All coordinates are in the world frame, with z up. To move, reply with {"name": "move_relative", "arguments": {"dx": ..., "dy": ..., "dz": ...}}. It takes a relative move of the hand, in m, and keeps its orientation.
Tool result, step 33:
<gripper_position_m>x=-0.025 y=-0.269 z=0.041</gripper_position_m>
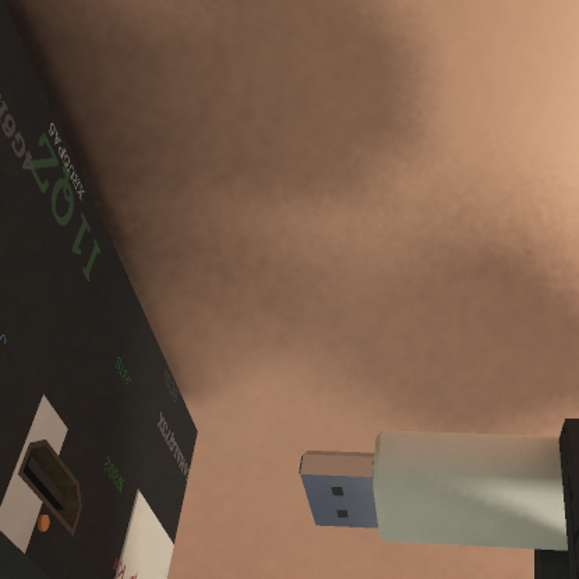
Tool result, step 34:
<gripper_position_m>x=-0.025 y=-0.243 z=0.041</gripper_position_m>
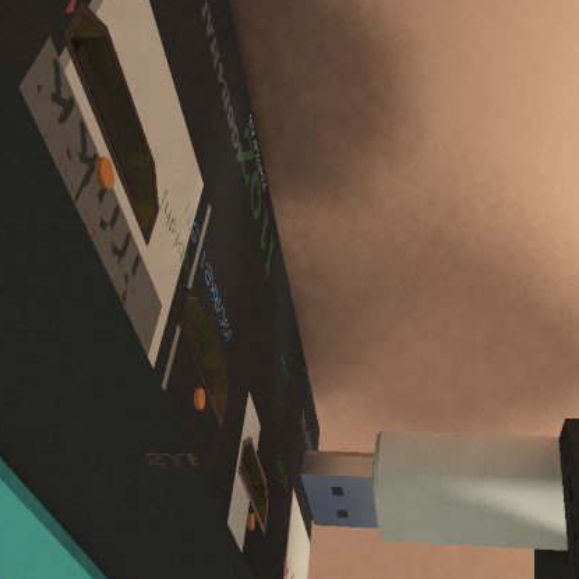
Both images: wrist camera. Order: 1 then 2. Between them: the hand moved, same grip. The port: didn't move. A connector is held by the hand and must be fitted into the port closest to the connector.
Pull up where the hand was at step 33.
x=-0.025 y=-0.269 z=0.041
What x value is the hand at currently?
-0.025
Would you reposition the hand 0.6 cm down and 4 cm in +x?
{"name": "move_relative", "arguments": {"dx": 0.040, "dy": 0.000, "dz": -0.006}}
